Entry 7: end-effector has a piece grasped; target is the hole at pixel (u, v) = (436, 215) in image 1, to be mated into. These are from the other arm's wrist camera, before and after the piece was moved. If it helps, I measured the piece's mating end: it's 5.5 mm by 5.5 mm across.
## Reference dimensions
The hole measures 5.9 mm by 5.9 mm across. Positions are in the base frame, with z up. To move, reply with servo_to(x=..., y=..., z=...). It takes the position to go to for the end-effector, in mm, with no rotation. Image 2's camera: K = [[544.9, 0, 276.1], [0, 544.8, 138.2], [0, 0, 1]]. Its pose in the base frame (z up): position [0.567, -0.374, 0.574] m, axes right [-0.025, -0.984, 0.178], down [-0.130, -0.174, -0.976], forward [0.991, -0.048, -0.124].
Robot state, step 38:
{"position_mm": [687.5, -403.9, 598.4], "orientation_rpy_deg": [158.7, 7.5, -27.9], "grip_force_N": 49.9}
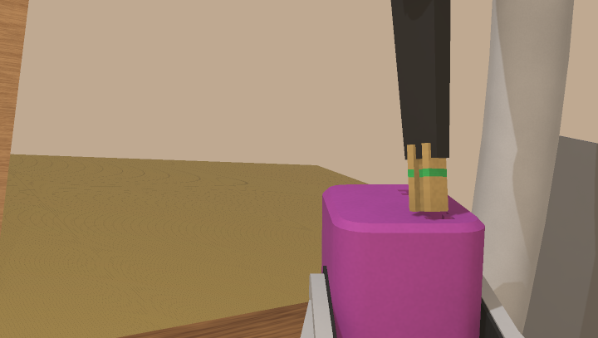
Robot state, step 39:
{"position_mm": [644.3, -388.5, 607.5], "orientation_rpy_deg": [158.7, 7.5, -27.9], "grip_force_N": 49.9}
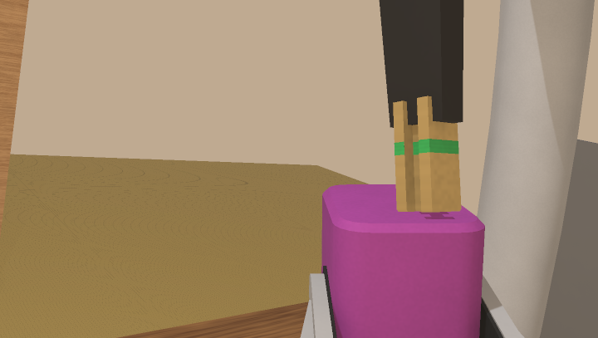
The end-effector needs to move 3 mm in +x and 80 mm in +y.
servo_to(x=647.3, y=-308.5, z=607.5)
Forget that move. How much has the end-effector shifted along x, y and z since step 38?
[-43.2, 15.4, 9.1]
